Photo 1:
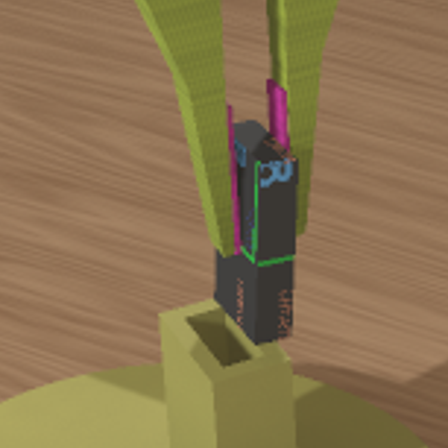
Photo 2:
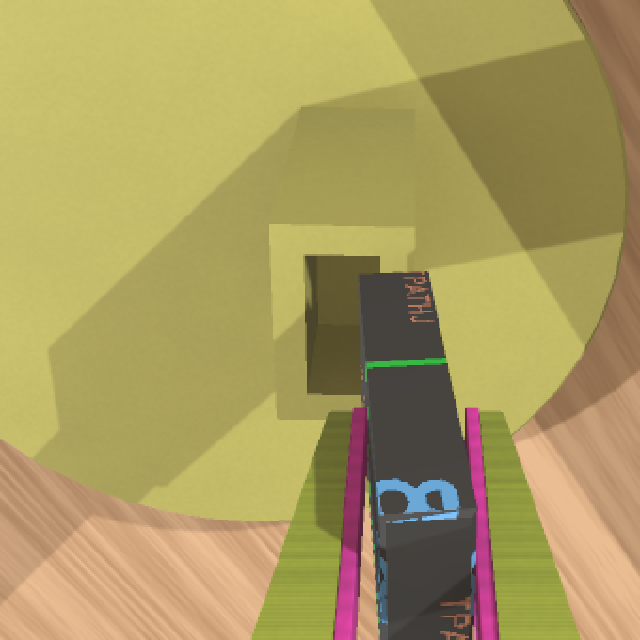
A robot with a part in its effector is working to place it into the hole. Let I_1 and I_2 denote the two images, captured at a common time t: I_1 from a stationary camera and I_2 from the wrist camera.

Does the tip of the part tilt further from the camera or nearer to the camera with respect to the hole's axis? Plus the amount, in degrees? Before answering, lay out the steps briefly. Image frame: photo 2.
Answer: Tip at [393, 339]
30 mm back along its center line: [418, 525]
If it were straight, that would be at [387, 526]
The difference has a component of 2.6 px nearer to the camera
At about 8.43 px/mm, that's 2.6 / 8.43 = 0.3 mm
Its tail end leans asin(0.3 / 30) = 1° that way, so its tip points further from the camera
Final answer: Further, 1°

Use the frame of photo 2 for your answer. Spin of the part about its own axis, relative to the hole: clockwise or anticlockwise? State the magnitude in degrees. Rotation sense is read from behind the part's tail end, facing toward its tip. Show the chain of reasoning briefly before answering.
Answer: Across its tip, its midline runs from [364, 341] to [423, 338]
Matched to the hole, that would run from [364, 340] to [423, 338]
So it's rolled about 1° anticlockwise
Final answer: Anticlockwise, 1°

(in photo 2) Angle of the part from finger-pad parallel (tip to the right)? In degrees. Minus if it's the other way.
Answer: -5

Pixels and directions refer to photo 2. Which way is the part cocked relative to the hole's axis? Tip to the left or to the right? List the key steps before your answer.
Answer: Tip at [393, 339]
30 mm back along its center line: [418, 525]
If it were straight, that would be at [387, 526]
The difference has a component of 30.9 px to the right
At about 11.04 px/mm, that's 30.9 / 11.04 = 2.8 mm
Its tail end leans asin(2.8 / 30) = 5° that way, so its tip points to the left
Final answer: Left
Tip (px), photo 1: [252, 320]
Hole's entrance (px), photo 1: [223, 336]
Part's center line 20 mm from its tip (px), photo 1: [255, 229]
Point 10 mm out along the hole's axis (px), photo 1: [220, 292]
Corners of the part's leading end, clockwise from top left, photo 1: [217, 302], [249, 295], [288, 338], [255, 345]
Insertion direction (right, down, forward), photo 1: [0.05, 0.89, 0.46]
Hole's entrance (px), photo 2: [342, 327]
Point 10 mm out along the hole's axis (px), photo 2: [336, 378]
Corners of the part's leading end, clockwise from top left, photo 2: [362, 275], [423, 272], [423, 400], [365, 403]
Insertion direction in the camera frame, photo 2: [0.00, -0.43, 0.90]
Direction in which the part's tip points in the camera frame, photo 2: [-0.09, -0.43, 0.90]
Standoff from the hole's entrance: 2.0 mm
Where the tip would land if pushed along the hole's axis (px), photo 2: [394, 330]
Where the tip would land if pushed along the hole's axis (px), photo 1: [252, 328]

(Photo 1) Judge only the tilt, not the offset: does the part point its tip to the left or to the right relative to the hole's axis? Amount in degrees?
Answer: Left, 5°

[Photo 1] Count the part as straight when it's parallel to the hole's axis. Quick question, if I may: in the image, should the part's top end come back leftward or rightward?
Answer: It should come back 5° leftward.

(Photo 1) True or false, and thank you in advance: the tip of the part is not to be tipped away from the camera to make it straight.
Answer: False

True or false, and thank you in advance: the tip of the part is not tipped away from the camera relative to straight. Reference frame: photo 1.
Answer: True
